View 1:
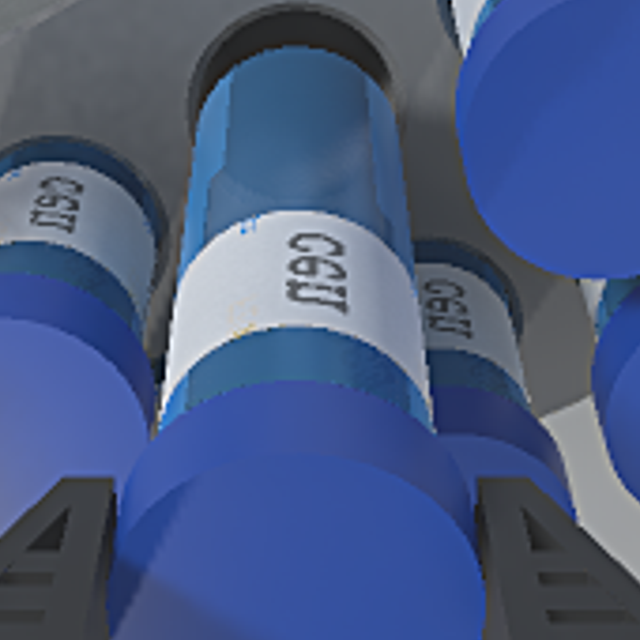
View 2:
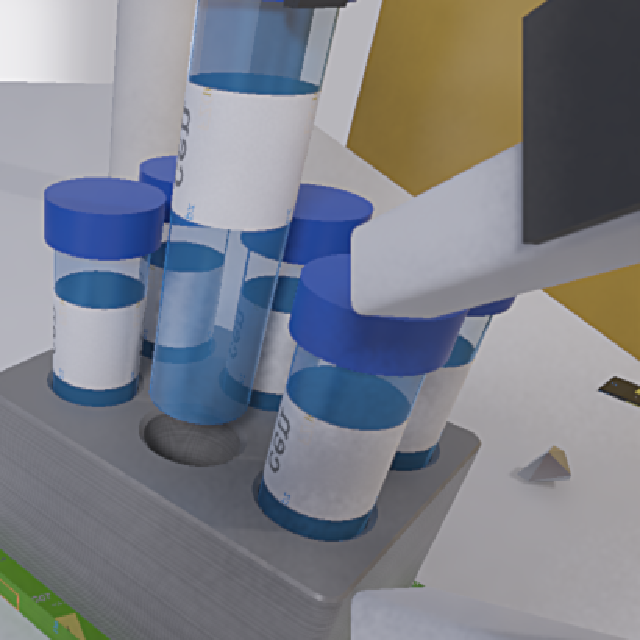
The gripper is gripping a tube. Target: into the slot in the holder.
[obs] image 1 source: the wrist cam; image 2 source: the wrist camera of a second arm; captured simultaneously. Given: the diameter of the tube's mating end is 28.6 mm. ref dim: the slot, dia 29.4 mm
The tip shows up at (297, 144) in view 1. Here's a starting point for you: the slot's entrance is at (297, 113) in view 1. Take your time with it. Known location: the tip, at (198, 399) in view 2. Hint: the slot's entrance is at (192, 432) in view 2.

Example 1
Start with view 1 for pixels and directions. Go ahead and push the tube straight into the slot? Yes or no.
Yes. It's lined up and straight, so push it straight in.

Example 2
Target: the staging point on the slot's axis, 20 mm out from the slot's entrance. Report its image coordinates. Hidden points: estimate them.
(297, 166)

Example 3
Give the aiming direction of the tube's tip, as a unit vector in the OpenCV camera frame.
[0.00, -0.59, 0.81]

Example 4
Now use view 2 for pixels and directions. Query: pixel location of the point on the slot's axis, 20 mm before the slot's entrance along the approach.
(201, 375)

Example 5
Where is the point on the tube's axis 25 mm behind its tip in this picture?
(211, 320)

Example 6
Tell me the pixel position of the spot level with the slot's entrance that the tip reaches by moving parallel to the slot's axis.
(192, 432)

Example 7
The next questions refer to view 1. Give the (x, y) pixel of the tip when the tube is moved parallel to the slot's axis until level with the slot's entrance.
(297, 113)
